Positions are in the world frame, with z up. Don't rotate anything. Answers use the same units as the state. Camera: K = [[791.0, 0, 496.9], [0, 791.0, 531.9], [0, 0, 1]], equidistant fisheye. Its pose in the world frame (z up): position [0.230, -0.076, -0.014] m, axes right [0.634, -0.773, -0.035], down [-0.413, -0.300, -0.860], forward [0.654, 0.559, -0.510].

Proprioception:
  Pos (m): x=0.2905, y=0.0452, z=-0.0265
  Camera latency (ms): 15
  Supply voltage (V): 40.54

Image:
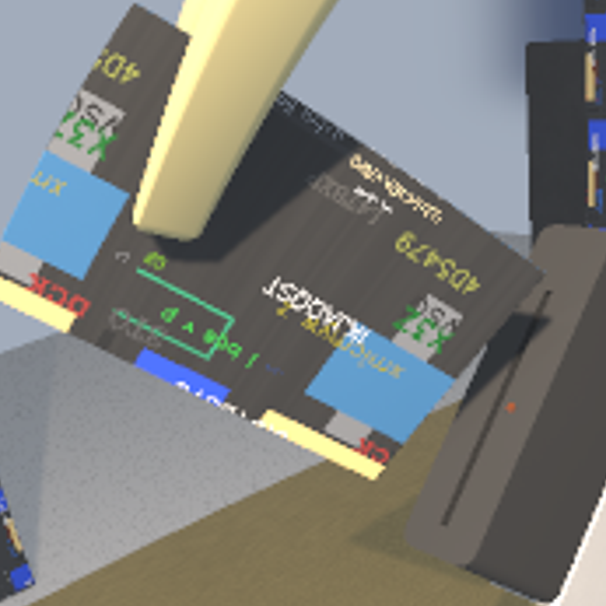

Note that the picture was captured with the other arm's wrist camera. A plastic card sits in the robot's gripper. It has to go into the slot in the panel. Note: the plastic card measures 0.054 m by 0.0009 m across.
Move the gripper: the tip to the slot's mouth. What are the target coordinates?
x=0.3020, y=0.0445, z=-0.0350
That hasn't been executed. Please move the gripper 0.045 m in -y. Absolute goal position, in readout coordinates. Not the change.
x=0.2905, y=0.0002, z=-0.0265
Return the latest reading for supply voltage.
40.54 V
